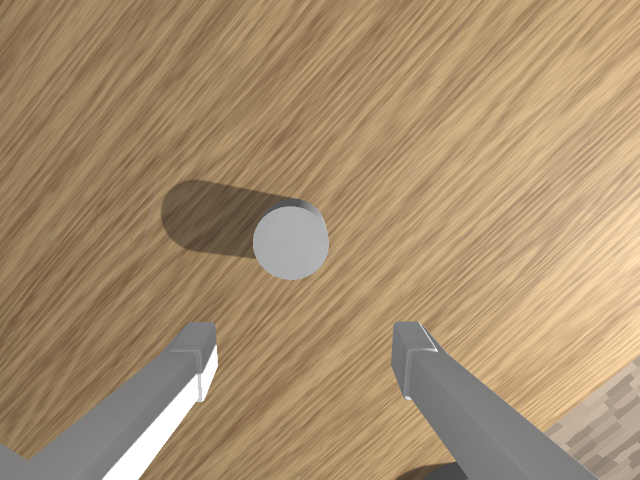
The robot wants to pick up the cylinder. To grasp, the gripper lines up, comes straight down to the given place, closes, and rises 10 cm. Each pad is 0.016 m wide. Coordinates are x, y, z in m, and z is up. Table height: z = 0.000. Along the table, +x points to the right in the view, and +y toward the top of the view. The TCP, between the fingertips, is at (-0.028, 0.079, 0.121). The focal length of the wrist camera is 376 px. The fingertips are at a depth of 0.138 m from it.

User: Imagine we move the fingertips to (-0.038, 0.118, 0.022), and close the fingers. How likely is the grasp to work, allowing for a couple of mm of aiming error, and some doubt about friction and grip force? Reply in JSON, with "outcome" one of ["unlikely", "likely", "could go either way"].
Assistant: {"outcome": "unlikely"}

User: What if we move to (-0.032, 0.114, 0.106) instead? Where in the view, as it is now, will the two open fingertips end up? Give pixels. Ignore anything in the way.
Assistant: (210, 243) and (378, 244)

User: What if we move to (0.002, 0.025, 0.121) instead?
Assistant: (301, 465) and (458, 463)
